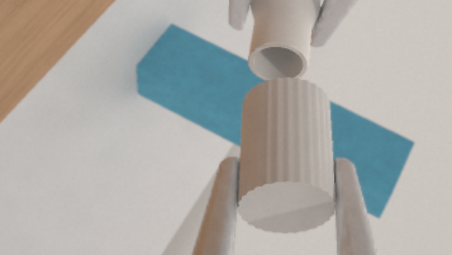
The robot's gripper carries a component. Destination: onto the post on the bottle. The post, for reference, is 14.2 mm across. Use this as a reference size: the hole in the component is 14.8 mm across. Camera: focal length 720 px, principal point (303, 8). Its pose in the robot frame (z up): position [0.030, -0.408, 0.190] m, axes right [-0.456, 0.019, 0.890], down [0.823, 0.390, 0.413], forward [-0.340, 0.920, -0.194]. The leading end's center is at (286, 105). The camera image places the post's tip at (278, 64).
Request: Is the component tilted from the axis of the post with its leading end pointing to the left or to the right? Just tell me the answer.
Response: left

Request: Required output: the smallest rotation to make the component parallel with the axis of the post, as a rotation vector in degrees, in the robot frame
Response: [2, 5, 1]

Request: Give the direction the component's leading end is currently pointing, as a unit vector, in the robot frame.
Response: [-0.80, 0.39, -0.45]

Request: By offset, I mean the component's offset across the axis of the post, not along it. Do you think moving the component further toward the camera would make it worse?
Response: Yes

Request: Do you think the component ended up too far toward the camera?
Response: Yes

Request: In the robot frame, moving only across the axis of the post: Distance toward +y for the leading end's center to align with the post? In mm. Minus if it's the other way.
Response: 0.6

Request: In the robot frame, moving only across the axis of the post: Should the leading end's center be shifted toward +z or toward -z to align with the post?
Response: -z

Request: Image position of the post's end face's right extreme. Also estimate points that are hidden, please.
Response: (308, 67)

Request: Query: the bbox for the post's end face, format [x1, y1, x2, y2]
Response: [247, 43, 308, 83]

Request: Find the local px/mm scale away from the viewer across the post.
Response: 2.9

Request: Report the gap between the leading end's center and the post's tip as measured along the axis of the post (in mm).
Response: 12.5

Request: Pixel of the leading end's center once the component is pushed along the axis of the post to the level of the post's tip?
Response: (290, 62)

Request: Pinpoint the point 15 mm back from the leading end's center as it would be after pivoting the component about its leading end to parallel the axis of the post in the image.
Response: (280, 163)
